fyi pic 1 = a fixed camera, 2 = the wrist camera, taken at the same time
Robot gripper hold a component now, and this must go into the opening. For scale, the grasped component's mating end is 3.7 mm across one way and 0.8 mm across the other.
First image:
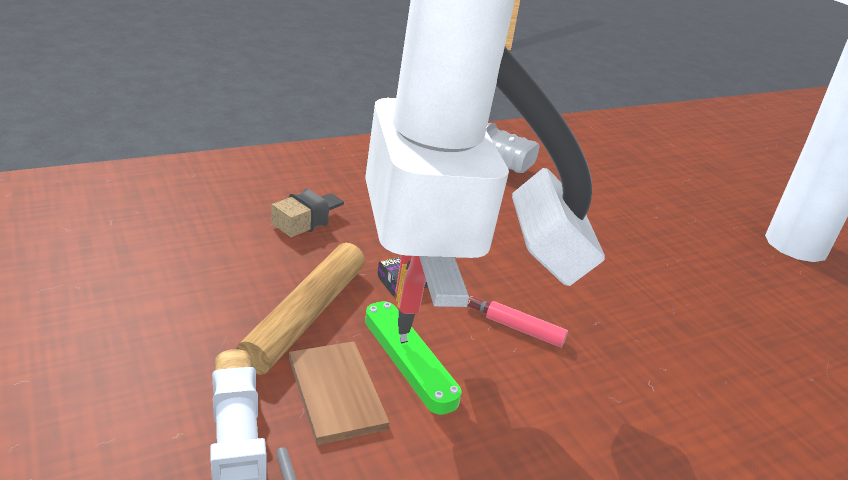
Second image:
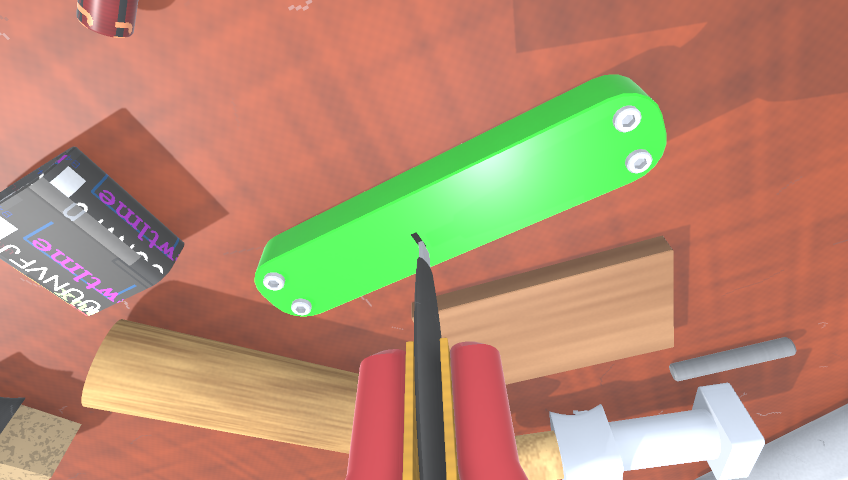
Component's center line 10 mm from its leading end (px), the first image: (405, 327)
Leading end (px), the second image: (424, 247)
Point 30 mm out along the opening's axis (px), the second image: (423, 372)
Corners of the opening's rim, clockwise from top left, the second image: (410, 234), (416, 231), (426, 246), (420, 248)

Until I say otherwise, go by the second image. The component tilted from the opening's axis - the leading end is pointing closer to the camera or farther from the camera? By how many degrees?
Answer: 0°
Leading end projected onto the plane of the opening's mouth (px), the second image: (423, 243)

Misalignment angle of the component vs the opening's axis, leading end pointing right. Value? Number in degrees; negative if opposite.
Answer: 0
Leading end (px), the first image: (403, 341)
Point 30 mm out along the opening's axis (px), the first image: (410, 298)
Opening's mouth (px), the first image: (404, 342)
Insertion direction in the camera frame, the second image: [-0.03, -0.63, 0.77]
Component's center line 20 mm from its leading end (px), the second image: (428, 328)

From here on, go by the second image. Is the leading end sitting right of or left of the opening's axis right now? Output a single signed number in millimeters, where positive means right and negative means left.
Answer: 1

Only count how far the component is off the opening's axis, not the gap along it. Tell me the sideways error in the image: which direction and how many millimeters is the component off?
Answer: Right, 1 mm
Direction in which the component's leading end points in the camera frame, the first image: [-0.12, 0.83, 0.55]

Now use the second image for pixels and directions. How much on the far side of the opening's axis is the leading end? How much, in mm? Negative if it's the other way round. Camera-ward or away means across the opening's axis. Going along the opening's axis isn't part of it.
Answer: 1

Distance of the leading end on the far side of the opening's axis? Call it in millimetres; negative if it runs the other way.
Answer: 1
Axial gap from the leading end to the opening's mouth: 1 mm
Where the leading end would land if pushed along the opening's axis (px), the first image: (402, 343)
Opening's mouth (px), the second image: (418, 240)

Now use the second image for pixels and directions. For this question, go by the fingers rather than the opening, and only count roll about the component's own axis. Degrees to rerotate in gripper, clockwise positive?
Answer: +14°

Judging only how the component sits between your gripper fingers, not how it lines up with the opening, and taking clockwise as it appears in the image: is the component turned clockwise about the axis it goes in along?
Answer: No
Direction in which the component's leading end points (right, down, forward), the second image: [-0.03, -0.63, 0.77]
